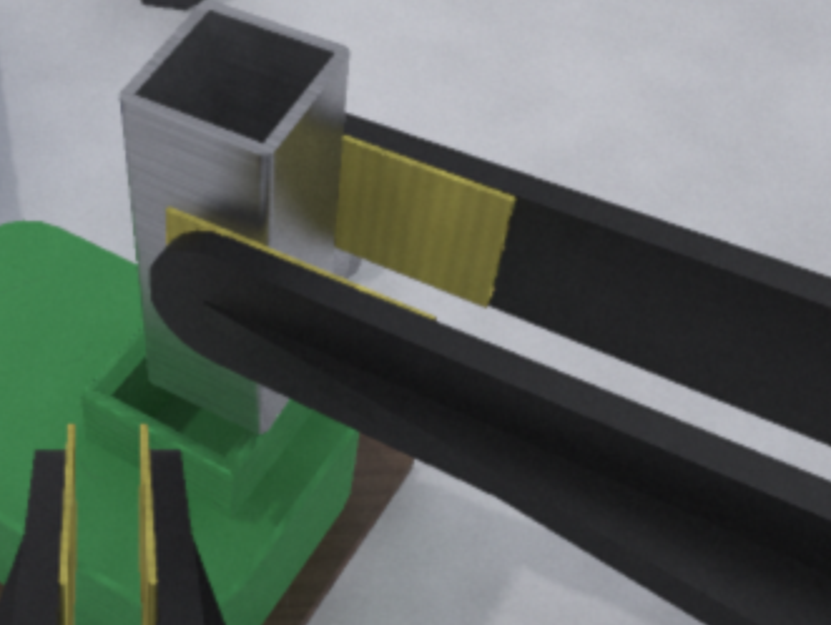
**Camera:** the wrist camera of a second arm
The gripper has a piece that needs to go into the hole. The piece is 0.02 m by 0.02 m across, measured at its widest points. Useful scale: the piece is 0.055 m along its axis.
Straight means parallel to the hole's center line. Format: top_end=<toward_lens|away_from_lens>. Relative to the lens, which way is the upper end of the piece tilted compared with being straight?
top_end=toward_lens

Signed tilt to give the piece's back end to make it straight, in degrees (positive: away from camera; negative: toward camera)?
+3°

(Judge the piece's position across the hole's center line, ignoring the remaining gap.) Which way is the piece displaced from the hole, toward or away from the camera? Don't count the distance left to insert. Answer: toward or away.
toward

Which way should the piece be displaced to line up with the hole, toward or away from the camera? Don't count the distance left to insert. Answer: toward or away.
away

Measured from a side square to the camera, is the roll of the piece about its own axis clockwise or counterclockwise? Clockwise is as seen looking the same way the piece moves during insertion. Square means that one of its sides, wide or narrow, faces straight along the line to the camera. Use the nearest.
Clockwise

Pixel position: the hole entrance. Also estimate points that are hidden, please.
(204, 372)

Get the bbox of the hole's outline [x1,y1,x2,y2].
[109, 302, 297, 449]

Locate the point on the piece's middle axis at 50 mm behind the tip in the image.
(235, 106)

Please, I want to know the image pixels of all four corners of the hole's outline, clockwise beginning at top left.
(185, 302), (297, 356), (224, 449), (109, 388)

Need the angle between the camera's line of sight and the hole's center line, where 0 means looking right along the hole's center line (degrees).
39°

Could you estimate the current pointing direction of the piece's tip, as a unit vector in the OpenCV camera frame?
[0.09, 0.60, 0.80]

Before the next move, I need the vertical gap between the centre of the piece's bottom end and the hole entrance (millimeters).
7 mm

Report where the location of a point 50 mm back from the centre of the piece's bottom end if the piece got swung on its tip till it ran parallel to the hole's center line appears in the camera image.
(245, 92)

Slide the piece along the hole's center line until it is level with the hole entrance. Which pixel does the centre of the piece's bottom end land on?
(236, 389)
